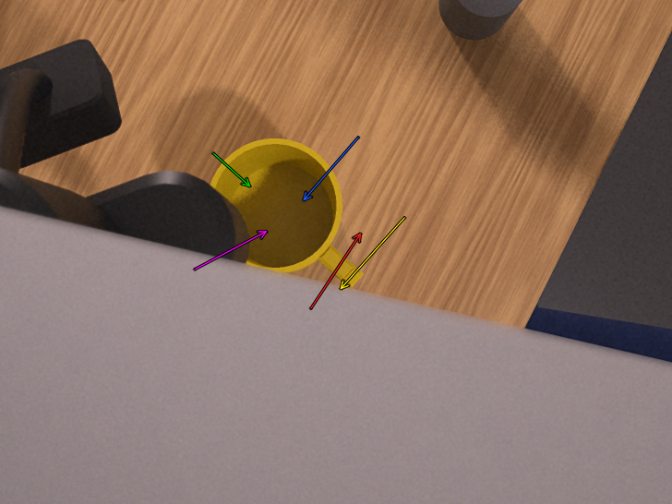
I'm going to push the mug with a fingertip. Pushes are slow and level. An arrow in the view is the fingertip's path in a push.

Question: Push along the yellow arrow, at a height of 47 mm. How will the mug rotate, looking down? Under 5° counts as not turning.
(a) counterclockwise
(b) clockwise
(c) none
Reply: b
